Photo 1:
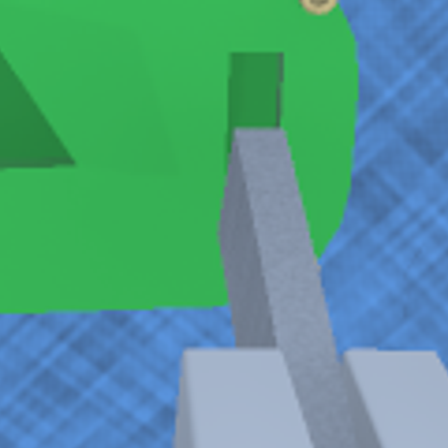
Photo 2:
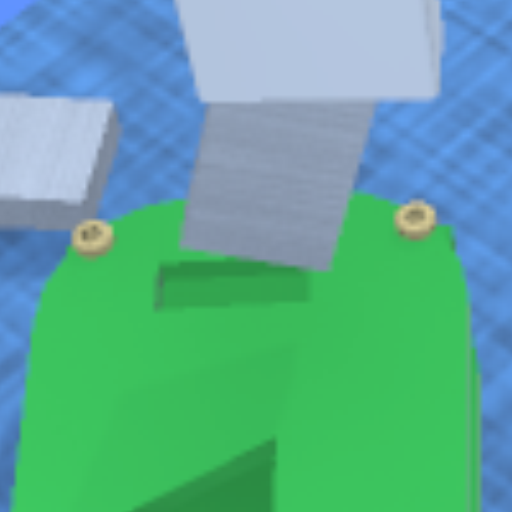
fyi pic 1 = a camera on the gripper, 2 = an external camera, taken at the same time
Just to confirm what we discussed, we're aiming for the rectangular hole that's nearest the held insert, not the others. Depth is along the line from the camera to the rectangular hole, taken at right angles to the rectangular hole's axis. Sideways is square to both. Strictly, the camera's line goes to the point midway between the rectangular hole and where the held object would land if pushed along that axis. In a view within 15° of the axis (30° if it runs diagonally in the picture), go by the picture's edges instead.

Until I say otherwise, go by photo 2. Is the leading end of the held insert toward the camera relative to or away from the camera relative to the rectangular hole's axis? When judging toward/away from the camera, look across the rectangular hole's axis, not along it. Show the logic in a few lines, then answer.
Photo 2: leading end at (256, 239), rectangular hole at (233, 282)
Photo 1: leading end at (249, 182), rectangular hole at (254, 119)
Let g be the gap along the axis, d the offset away from photo 2's camera, and s the offset to the right in photo 2
s ≈ 3.4 mm
In photo 2 it looks 3.7 mm out along the axis: 0.64 g + 0.77 d - 0.01 s = 3.7
In photo 1 it looks -3.4 mm across the axis (right is positive): 0.97 d - 0.23 s = -3.4
Solving: g = 9.1 mm, d = -2.7 mm
Answer: toward

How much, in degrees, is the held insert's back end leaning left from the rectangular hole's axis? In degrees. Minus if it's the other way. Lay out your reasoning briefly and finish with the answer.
Leading end at (256, 239)
20 mm back along its center line: (288, 112)
If it were straight, that would be at (226, 107)
The difference has a component of 59.8 px right
At about 10.47 px/mm, that's 59.8 / 10.47 = 5.7 mm
Its back end leans asin(5.7 / 20) = 17° that way, so its leading end points left
Answer: -17

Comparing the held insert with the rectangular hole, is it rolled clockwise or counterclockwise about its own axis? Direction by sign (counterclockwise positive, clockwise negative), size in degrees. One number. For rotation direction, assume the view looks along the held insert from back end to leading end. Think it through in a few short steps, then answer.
Across its leading end, its midline runs from (182, 227) to (330, 251)
Matched to the rectangular hole, that would run from (182, 229) to (330, 249)
So it's rolled about 3° clockwise
Answer: -3

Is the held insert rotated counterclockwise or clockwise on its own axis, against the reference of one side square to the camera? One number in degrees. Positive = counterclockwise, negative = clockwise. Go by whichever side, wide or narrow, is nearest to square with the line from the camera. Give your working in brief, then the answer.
Across its leading end, its midline runs from (182, 227) to (330, 251)
Square to the camera, that would run from (183, 221) to (329, 257)
So it's rolled about 6° counterclockwise
Answer: +6
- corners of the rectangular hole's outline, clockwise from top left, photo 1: (229, 52), (284, 52), (277, 182), (224, 183)
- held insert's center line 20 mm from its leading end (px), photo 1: (276, 318)
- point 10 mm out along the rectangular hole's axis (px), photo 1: (270, 153)
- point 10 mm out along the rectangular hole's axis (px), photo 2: (218, 221)
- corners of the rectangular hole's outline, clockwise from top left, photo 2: (158, 263), (310, 255), (308, 301), (154, 310)
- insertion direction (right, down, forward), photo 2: [0.02, 0.62, 0.79]
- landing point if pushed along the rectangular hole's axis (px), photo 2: (269, 294)
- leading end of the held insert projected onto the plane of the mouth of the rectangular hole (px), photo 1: (236, 150)
